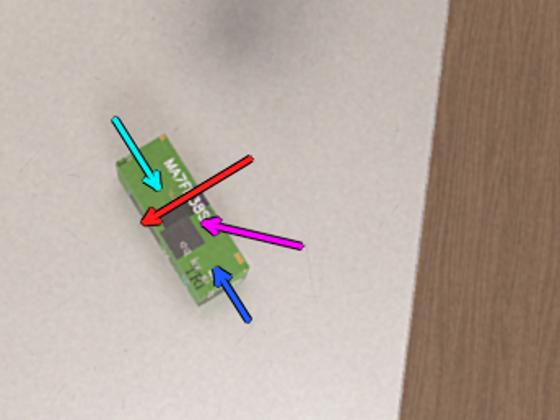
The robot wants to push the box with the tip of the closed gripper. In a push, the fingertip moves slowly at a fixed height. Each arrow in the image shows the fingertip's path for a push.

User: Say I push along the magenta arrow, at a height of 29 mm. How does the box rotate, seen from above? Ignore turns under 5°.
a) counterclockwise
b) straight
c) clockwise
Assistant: c
